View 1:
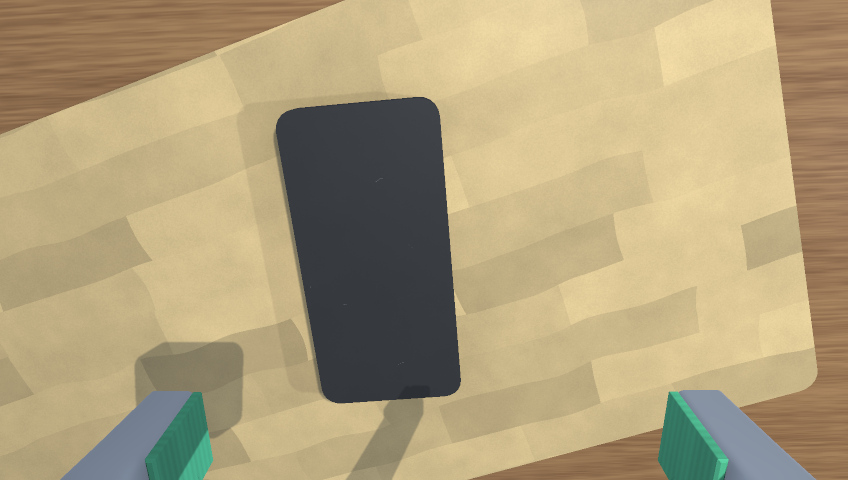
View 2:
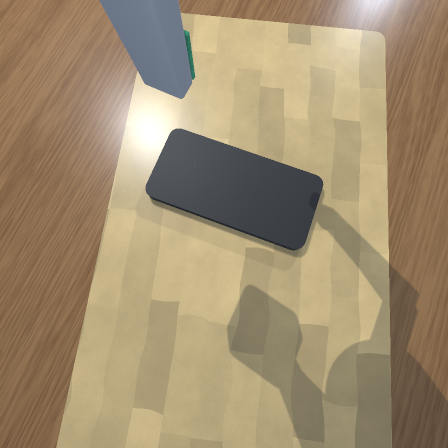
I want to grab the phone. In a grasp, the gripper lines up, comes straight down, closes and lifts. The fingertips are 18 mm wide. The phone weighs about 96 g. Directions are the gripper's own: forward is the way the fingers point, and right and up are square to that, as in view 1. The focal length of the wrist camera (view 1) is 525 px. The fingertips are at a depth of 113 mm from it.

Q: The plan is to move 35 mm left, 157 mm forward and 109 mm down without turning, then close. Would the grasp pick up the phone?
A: No.

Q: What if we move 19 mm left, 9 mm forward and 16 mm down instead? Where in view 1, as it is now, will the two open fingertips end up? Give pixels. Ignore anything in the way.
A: [157, 453] and [559, 453]

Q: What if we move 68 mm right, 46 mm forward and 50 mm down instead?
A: [491, 461] and [792, 461]
